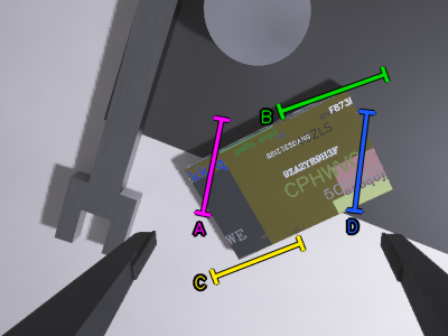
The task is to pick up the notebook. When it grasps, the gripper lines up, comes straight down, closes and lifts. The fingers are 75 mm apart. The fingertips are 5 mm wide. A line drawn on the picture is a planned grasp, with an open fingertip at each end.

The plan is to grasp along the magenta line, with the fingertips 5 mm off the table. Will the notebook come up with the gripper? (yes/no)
no
